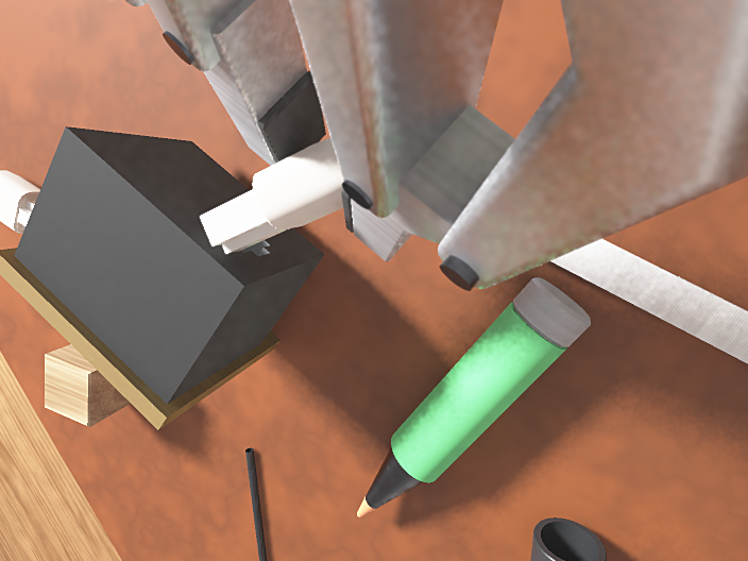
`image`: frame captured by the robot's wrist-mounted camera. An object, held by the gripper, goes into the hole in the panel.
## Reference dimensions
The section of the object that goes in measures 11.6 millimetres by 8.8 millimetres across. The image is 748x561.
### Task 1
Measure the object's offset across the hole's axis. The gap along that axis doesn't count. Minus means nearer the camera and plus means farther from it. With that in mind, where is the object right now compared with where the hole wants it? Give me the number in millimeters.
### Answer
-9.5 mm
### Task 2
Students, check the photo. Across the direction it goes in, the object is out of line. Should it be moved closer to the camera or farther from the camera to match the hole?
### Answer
Farther
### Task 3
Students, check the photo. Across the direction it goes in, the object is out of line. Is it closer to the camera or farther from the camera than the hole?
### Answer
Closer
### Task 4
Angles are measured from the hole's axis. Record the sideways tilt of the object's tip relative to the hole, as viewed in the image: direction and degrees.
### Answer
Left, 27.3°
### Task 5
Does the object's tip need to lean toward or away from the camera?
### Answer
It needs to lean toward the camera.
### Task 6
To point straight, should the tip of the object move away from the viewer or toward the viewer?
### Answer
toward
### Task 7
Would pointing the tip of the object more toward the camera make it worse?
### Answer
No
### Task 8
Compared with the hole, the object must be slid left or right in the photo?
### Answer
Right
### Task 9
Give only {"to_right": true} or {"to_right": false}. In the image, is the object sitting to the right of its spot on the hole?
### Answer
{"to_right": false}
